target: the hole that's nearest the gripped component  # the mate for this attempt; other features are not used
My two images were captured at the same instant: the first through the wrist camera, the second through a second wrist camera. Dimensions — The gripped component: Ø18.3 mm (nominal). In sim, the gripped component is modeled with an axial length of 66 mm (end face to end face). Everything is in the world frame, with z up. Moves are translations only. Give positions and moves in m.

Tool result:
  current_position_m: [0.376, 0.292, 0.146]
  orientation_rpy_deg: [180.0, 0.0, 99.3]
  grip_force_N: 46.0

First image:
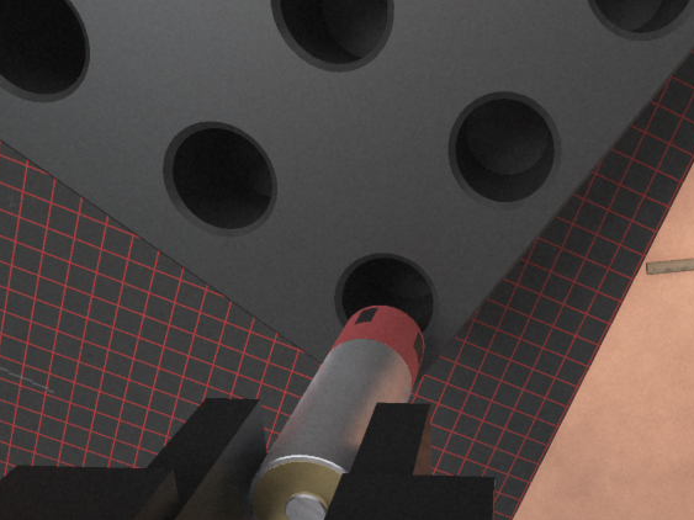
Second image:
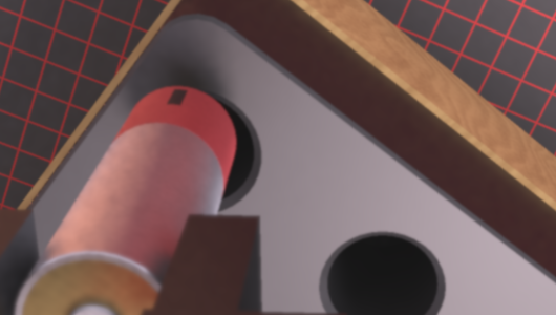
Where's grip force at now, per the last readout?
46.0 N
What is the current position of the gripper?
[0.376, 0.292, 0.146]
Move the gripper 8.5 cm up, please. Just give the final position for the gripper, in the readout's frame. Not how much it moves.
[0.376, 0.292, 0.231]
